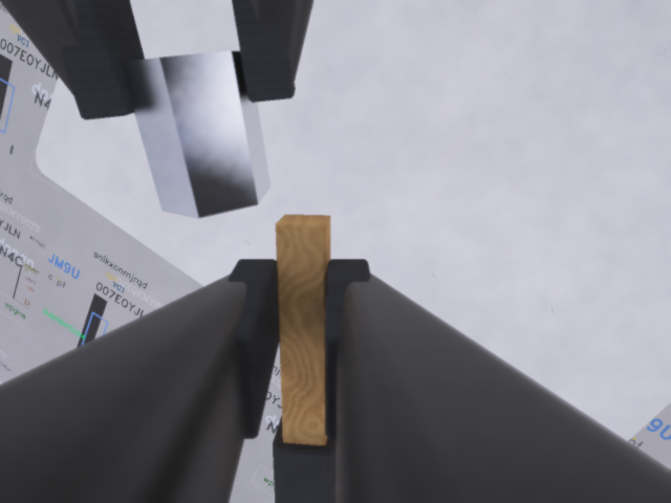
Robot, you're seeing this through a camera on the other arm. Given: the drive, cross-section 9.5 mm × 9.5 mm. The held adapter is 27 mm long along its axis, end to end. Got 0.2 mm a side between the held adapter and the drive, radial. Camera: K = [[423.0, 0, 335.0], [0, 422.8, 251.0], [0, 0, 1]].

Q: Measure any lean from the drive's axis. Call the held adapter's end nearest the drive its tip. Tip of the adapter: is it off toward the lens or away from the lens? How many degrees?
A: Away from the lens, 7°
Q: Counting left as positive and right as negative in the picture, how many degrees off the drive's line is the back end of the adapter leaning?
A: 7°
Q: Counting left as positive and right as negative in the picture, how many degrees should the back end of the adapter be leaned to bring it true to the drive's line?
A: -7°
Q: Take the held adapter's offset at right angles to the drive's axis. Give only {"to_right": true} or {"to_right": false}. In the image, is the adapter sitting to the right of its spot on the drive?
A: {"to_right": false}
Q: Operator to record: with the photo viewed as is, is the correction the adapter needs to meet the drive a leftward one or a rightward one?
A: Rightward
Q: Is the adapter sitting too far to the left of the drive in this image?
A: Yes
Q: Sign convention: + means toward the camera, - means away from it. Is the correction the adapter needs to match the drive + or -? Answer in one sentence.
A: The correction is +.
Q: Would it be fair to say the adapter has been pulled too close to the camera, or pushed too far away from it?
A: pushed
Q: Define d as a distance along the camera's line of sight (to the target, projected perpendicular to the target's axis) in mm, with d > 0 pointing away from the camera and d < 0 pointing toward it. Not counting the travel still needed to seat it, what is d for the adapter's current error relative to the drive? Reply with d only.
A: 9.5
